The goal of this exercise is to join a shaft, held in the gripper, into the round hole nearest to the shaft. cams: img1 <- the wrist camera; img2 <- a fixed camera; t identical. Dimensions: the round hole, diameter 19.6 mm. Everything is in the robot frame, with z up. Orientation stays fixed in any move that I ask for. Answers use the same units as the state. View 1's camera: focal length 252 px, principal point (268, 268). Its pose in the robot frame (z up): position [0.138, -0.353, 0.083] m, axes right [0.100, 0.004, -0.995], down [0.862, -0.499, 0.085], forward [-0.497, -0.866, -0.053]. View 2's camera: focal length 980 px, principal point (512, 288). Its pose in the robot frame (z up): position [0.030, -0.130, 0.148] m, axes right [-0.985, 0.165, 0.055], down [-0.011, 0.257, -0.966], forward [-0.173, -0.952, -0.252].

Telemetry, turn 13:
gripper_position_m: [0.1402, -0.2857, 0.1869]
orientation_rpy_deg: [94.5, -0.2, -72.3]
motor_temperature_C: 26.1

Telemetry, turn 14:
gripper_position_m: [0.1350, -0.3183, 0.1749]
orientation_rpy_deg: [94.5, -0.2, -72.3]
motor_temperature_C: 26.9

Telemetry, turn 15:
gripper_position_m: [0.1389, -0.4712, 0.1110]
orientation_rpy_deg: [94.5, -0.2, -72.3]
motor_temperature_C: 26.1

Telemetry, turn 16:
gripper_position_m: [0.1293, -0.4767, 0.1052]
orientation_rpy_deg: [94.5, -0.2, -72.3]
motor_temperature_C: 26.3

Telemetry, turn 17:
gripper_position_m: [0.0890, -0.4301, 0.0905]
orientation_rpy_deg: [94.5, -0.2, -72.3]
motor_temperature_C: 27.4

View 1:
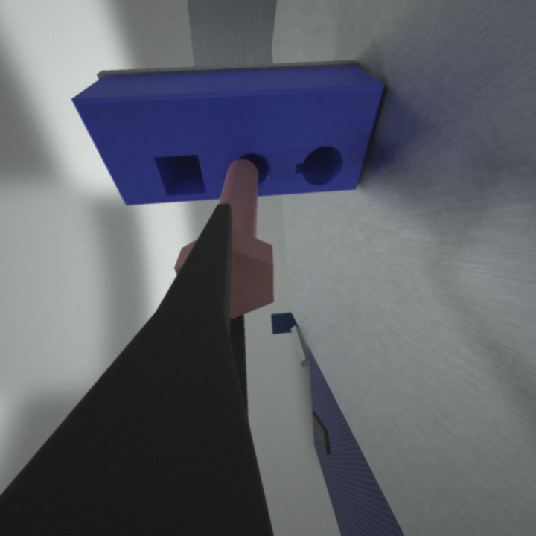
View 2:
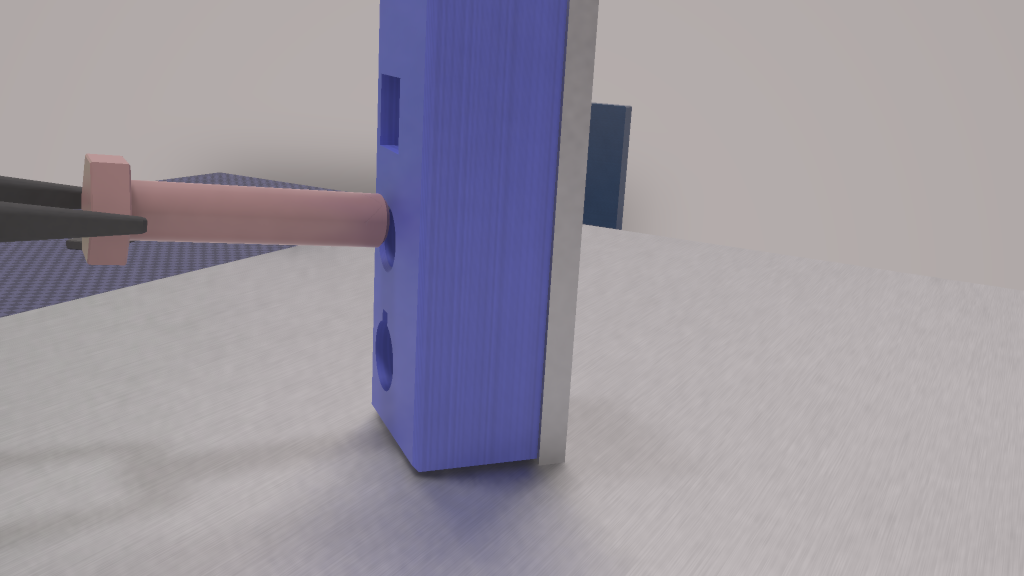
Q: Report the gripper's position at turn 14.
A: [0.1350, -0.3183, 0.1749]

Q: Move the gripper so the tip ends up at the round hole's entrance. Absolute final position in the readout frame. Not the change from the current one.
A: [0.0871, -0.4306, 0.0845]
